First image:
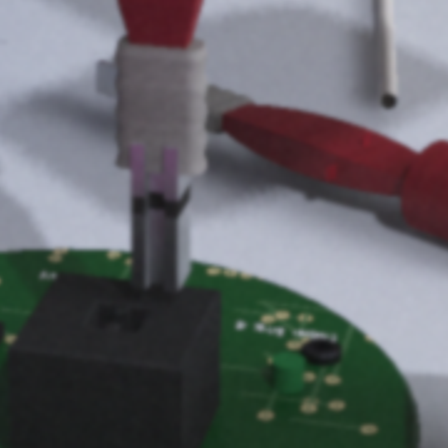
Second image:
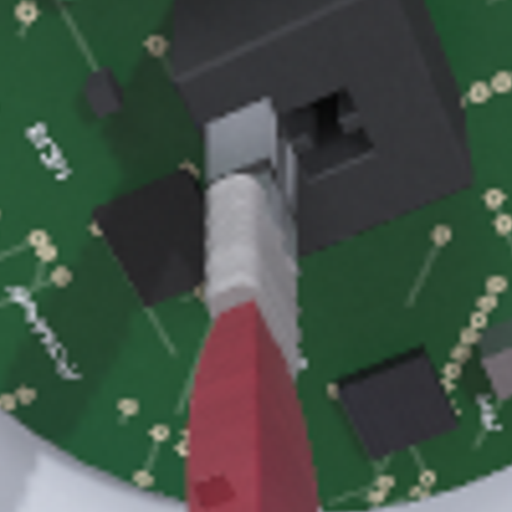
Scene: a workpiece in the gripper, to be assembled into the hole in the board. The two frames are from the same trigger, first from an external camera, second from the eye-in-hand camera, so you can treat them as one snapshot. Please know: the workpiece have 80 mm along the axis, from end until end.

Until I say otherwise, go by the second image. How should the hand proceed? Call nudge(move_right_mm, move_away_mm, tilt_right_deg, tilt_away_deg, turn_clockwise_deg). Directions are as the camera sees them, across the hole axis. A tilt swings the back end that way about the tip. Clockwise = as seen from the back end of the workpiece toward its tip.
nudge(5.7, 1.2, -1, 0, -1)

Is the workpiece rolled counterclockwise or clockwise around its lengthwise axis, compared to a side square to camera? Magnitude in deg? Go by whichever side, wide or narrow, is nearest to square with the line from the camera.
Counterclockwise, 24 deg

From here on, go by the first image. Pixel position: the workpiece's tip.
[160, 280]

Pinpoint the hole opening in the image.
[116, 316]

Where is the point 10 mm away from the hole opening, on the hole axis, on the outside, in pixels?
[116, 225]

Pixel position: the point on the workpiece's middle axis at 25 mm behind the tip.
[160, 49]

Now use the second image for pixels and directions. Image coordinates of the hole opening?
[326, 136]

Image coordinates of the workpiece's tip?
[250, 138]

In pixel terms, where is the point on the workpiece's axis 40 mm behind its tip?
[255, 478]

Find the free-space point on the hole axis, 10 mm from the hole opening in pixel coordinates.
[329, 208]

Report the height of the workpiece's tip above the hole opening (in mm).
2.1 mm

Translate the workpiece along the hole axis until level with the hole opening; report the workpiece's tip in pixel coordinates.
[250, 123]

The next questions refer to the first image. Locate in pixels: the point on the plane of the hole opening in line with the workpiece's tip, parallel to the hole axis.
[160, 299]
